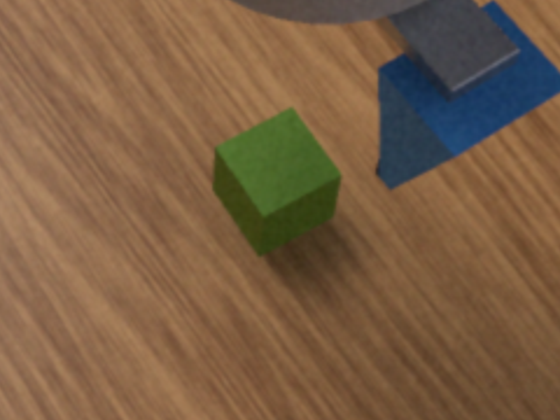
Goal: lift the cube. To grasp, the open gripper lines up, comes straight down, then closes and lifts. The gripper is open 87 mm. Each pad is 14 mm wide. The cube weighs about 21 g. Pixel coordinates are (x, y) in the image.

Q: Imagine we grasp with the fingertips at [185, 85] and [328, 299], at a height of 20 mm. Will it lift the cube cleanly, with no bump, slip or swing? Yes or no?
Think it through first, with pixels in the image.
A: Way in: clear.
The fingers overlap it by 9 mm from their tips.
Width at the pads: 28 mm
Once gripped, the pads press on it head-on.
Weight: about 21 g
Center of mass: [275, 182], 10 mm horizontally from the middle of where it's gripped
The pads can hold that.
Answer: Yes
